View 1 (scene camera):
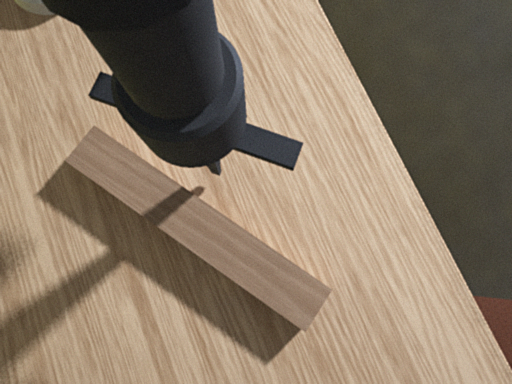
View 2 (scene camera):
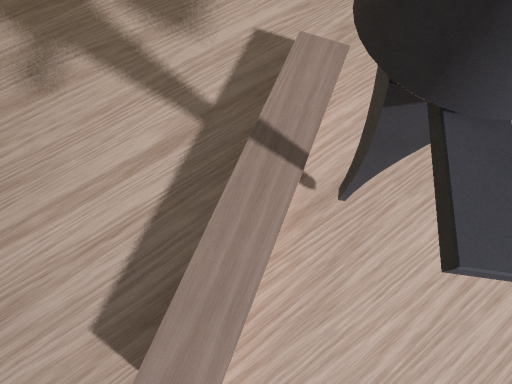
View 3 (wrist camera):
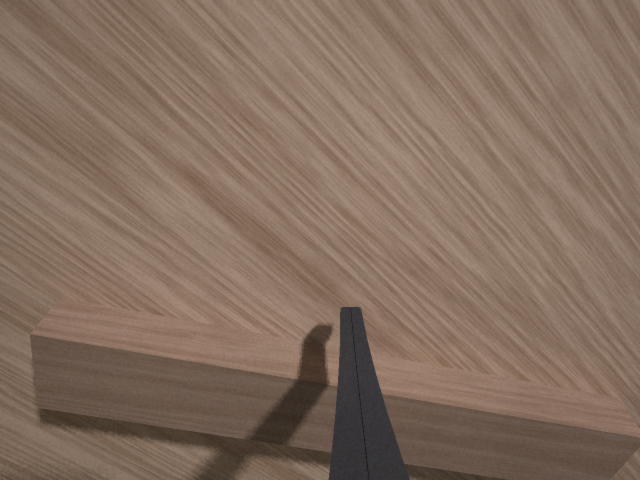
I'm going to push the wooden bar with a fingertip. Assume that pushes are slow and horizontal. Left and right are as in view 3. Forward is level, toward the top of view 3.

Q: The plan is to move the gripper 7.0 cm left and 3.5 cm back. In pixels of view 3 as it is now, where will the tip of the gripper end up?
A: (182, 375)

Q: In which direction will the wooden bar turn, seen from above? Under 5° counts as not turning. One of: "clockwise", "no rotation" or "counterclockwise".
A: counterclockwise

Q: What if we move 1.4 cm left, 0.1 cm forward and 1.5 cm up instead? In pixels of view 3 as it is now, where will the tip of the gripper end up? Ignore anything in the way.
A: (313, 336)

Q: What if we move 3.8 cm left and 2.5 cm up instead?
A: (240, 358)
